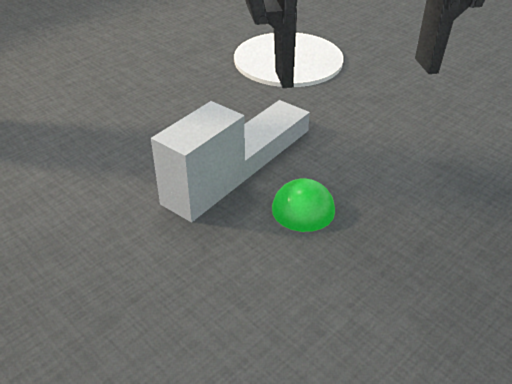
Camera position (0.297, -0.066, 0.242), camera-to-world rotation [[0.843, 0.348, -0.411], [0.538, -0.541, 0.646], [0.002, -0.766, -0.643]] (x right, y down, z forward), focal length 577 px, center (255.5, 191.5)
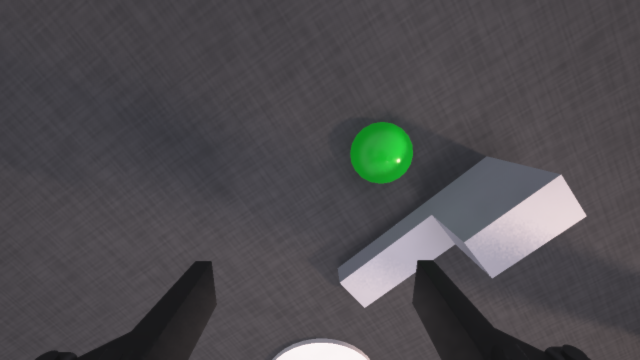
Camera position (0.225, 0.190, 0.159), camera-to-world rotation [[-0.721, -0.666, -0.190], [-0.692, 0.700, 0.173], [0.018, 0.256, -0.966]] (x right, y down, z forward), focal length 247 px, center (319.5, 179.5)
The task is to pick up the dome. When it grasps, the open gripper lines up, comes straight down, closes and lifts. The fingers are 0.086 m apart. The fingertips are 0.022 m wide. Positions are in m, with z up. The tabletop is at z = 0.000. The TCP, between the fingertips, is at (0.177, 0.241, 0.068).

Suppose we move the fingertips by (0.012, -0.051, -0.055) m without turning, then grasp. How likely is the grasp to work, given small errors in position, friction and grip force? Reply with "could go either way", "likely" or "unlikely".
unlikely

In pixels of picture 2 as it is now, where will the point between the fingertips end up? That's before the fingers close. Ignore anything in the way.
(359, 156)
